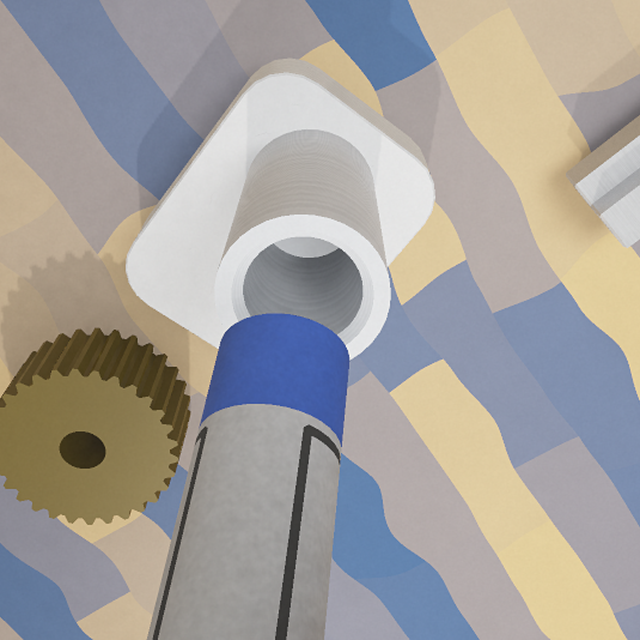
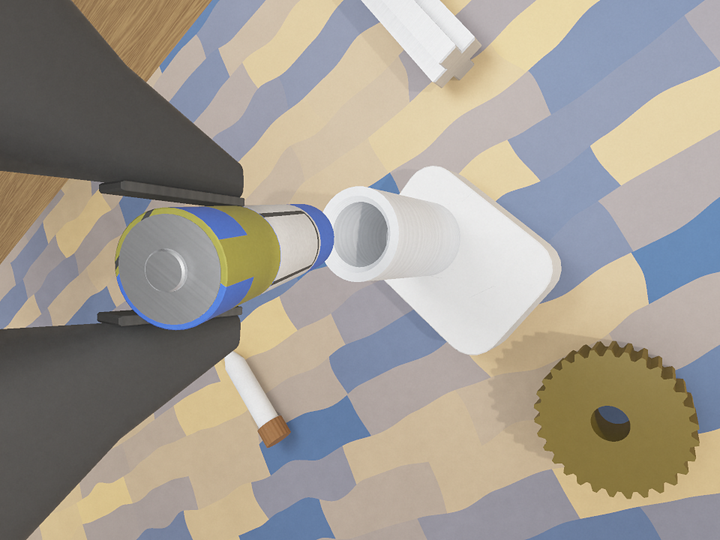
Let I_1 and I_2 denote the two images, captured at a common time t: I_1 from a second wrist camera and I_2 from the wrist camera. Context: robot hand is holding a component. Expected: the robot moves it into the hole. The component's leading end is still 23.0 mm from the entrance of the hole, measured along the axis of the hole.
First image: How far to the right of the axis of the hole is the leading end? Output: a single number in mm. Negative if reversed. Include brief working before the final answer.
Leading end at [285, 353], hole at [302, 296]
Gap along the axis ≈ 23.0 mm
Pushed straight in, it lands at [292, 280]
Its miss has a component of 11.9 px left
Scale that way ≈ 5.96 px/mm
Offset = 11.9 / 5.96 = 2.0 mm
=> -2.0
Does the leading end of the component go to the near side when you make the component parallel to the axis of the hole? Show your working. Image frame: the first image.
If it were straight, the component would be seen about 32° from end-on
It's seen about 53° from end-on
Its rear end leans 53 - 32 = 21° to the far side, so its leading end points to the near side
=> no
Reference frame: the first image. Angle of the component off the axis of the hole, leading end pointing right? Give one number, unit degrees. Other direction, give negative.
4
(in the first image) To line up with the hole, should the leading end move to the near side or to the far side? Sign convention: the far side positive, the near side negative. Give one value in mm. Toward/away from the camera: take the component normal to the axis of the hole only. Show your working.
The first image: leading end at [285, 353], hole at [302, 296]
The second image: leading end at [302, 237], hole at [356, 234]
Let g be the gap along the axis, d the offset away from the first image's camera, and s the offset to the right in the first image
s ≈ -2.0 mm
In the first image it looks 8.1 mm out along the axis: 0.46 g + 0.89 d + 0.01 s = 8.1
In the second image it looks 14.8 mm out along the axis: 0.53 g - 0.84 d - 0.04 s = 14.8
Solving: g = 23.2 mm, d = -2.9 mm
=> 2.9
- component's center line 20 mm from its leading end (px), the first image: [262, 486]
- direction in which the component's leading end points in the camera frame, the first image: [0.06, -0.67, 0.74]
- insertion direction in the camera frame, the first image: [-0.04, -0.36, 0.93]
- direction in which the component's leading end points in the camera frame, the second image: [0.19, -0.14, 0.97]
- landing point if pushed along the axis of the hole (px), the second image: [348, 239]
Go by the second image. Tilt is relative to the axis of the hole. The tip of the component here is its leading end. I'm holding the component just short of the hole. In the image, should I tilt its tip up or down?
Down
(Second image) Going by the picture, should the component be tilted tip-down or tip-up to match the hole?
tip-down
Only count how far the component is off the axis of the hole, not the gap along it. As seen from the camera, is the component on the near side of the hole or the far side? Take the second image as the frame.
far
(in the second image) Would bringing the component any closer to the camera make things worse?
No
